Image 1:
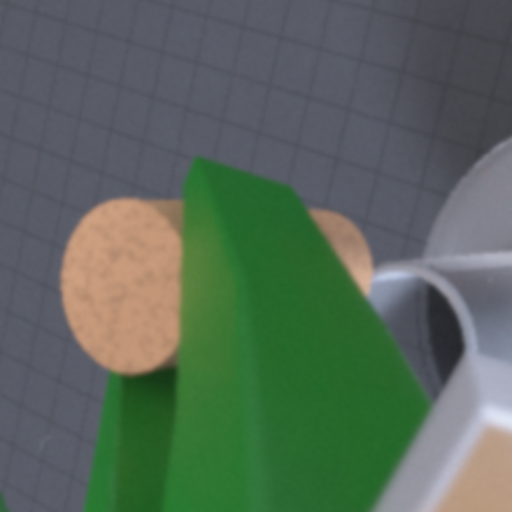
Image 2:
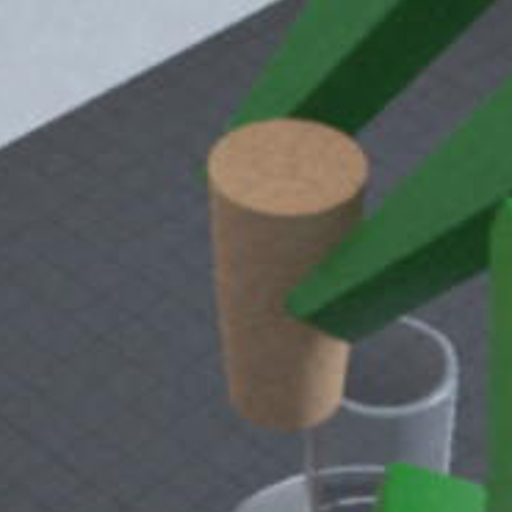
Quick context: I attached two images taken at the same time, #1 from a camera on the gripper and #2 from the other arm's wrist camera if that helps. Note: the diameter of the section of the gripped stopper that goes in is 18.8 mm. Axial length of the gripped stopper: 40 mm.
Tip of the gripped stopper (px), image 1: (322, 269)
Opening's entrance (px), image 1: (400, 345)
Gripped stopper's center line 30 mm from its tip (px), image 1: (179, 281)
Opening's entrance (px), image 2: (382, 361)
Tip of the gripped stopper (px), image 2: (285, 391)
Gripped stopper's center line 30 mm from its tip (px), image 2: (287, 226)
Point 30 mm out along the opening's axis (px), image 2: (391, 198)
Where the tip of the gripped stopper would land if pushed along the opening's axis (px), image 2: (285, 392)
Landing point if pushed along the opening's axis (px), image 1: (323, 269)
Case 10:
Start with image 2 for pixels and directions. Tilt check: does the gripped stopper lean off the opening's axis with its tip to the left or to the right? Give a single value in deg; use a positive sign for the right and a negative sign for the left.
-0.2
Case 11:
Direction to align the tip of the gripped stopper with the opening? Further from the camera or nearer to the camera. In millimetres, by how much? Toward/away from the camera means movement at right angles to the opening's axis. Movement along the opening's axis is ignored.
Further, 7 mm
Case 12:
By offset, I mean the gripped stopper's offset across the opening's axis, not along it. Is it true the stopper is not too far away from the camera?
Yes
